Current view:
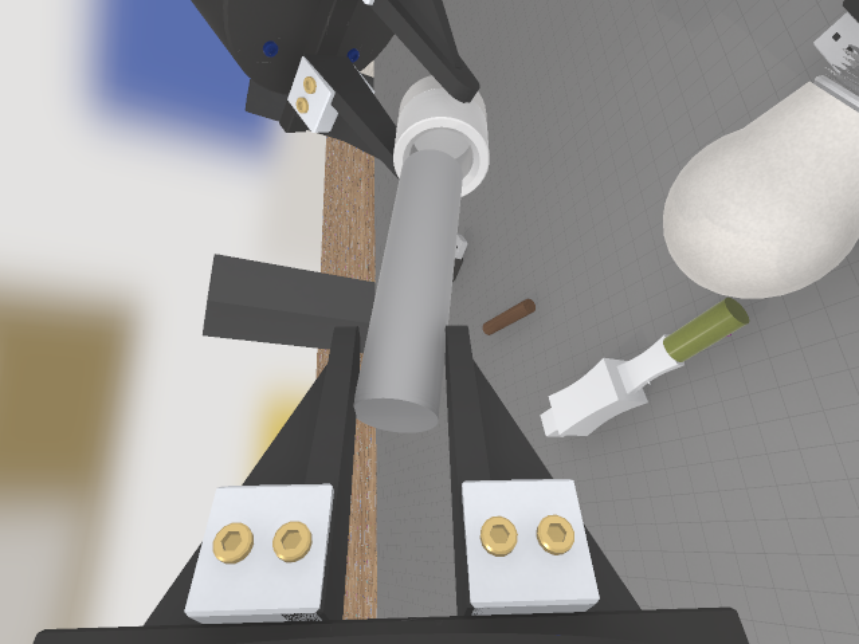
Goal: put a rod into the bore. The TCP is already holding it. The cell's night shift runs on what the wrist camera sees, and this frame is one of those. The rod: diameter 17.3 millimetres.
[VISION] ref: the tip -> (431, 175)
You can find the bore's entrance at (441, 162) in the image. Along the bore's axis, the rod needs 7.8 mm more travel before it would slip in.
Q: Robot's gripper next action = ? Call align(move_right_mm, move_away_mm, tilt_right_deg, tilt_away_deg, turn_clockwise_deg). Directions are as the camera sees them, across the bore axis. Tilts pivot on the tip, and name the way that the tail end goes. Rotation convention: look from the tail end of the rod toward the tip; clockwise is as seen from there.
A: align(2.5, 1.1, 4, -4, 0)
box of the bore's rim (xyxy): [409, 133, 473, 189]
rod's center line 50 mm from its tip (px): (409, 324)
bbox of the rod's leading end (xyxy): [401, 149, 462, 199]
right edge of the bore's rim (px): (473, 164)
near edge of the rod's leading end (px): (432, 149)
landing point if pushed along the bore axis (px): (432, 159)
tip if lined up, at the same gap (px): (440, 179)
